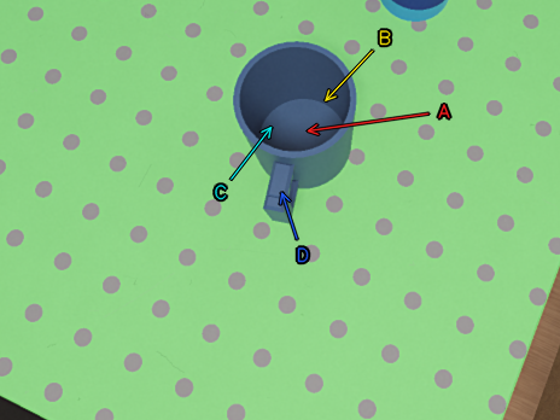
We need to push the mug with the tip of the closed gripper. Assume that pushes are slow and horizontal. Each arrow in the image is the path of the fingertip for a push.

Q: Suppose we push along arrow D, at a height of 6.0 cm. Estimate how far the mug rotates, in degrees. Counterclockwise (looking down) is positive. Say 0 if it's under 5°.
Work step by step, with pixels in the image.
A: The push goes from (296, 238) to (282, 193).
In the image, it goes mostly up.
The center of mass is at (298, 134). Projected to the push's height, it's at (294, 120).
The push's line passes left of the center of mass.
Pushing up, left of the center of mass, turns it clockwise.
Answer: -8
